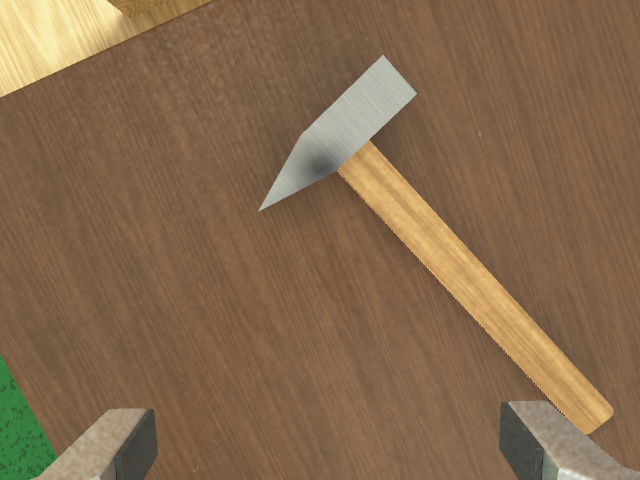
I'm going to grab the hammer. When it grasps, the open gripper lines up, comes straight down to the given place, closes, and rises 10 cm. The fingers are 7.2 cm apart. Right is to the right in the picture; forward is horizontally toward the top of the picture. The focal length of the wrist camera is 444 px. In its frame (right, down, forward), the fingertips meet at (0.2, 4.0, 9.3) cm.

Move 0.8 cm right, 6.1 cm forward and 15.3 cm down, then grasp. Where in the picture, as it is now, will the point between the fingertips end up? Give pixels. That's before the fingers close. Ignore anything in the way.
(340, 153)

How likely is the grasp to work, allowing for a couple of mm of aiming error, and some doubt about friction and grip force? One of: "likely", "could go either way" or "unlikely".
likely
